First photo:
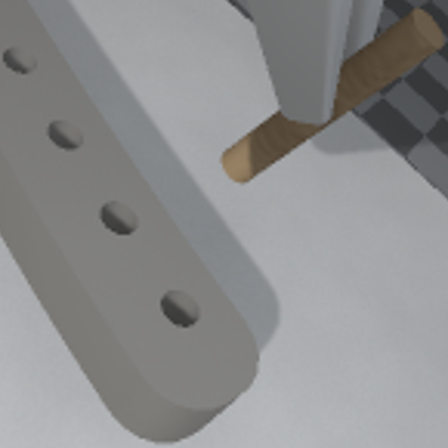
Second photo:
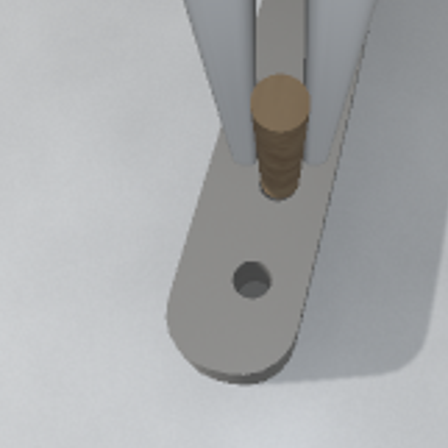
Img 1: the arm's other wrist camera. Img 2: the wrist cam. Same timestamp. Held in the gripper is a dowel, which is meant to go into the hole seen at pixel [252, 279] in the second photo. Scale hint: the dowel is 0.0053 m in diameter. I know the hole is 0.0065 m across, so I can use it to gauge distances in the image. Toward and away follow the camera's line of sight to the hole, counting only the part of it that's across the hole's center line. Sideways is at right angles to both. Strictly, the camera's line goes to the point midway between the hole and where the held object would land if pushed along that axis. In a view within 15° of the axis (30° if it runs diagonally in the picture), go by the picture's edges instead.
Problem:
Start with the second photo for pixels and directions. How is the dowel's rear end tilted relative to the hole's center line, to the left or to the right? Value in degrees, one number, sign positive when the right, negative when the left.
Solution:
-0.8
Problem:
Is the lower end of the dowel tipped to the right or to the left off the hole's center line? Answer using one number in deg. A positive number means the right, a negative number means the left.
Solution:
0.8
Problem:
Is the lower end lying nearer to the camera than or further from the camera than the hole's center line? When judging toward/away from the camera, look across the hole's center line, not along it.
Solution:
Further
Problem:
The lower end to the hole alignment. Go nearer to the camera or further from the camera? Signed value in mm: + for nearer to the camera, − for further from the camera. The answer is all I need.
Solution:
7
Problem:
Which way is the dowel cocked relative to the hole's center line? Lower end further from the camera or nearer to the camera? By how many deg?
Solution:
Further, 12.9 degrees
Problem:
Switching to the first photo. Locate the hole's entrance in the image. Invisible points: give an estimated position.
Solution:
(180, 308)
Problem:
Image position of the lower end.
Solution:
(236, 166)
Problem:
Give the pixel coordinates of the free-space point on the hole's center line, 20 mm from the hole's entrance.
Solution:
(240, 236)
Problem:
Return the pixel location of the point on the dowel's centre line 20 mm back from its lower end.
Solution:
(337, 92)
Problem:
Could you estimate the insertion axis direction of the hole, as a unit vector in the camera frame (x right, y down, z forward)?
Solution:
[-0.53, 0.63, 0.57]
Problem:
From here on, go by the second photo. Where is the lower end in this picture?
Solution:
(280, 179)
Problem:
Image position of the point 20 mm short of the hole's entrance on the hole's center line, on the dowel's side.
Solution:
(246, 240)
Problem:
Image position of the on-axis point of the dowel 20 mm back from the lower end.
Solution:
(280, 143)
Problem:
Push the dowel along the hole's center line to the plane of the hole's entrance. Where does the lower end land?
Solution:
(280, 239)
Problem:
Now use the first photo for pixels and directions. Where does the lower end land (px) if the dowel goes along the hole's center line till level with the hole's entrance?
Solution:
(165, 261)
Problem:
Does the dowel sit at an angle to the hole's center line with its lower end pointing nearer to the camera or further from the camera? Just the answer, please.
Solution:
Further
